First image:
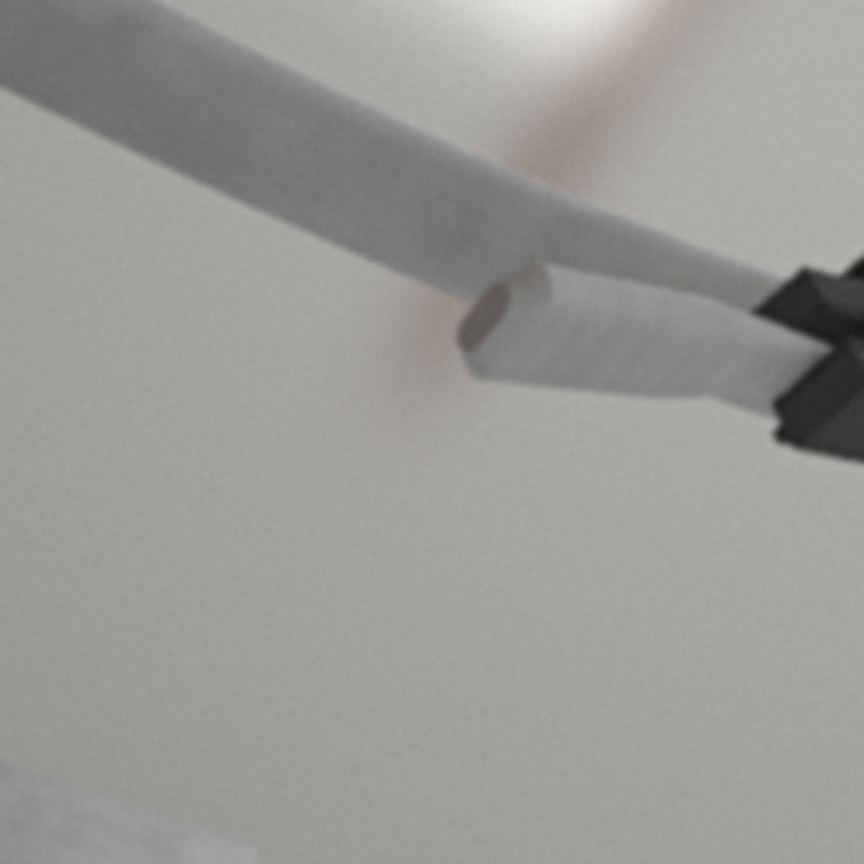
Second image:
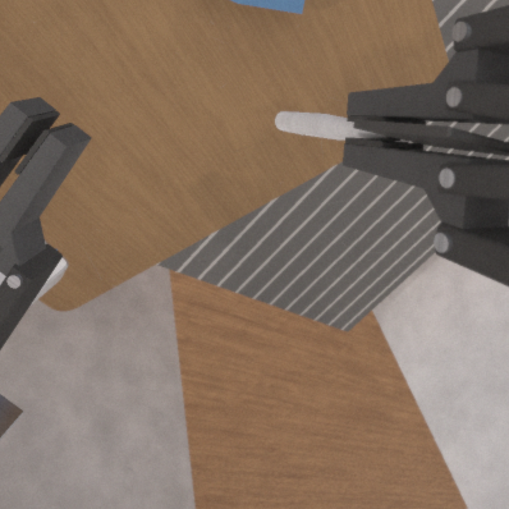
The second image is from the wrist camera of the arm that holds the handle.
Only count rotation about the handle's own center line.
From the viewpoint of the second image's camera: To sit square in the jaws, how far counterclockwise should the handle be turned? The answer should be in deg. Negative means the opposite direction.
7
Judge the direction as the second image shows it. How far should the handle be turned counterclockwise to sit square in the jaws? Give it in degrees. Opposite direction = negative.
7
